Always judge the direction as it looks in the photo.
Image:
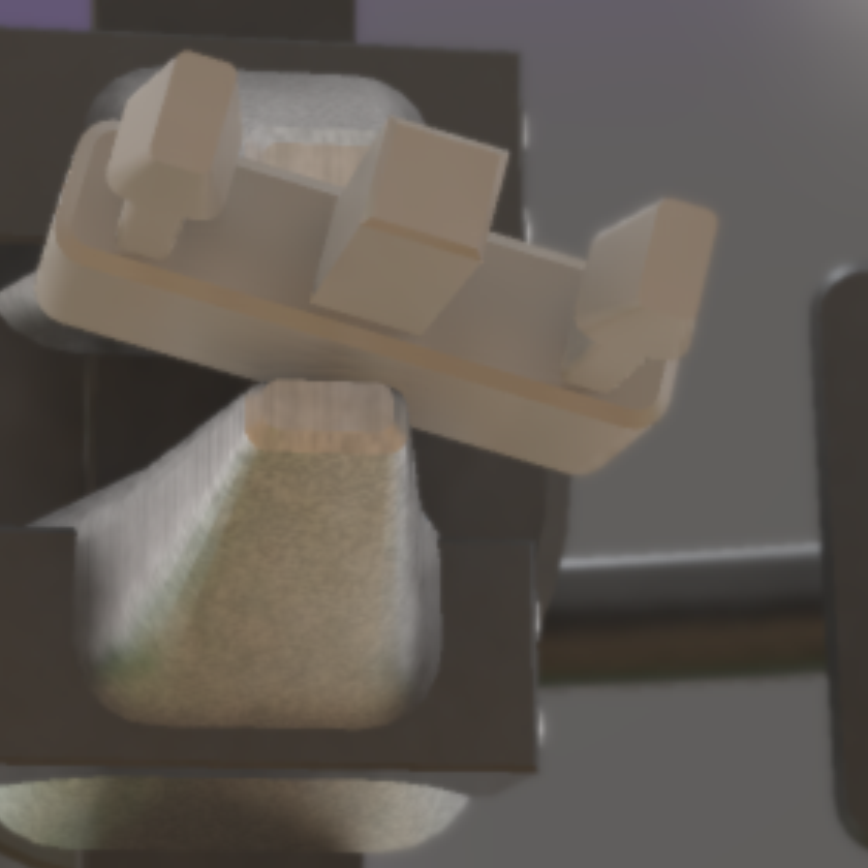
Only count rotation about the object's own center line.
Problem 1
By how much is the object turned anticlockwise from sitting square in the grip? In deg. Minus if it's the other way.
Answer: -15
